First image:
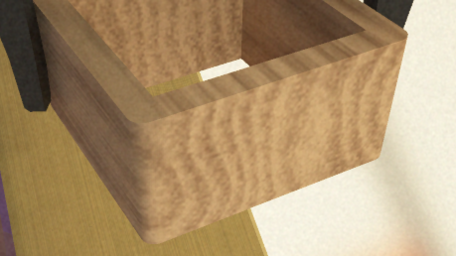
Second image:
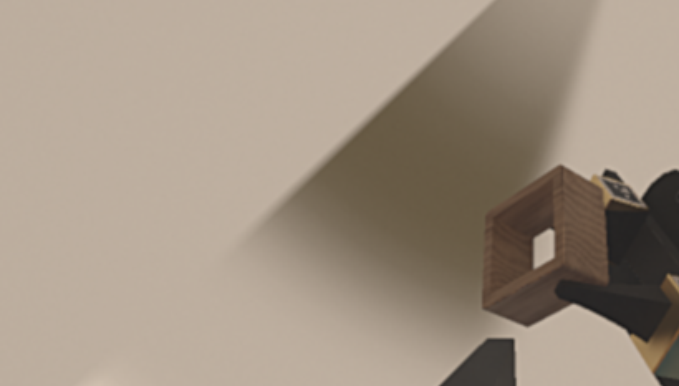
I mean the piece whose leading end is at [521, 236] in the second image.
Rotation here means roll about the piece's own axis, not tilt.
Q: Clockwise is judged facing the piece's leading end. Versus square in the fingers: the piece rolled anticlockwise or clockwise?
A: clockwise

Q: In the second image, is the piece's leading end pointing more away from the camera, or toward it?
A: toward
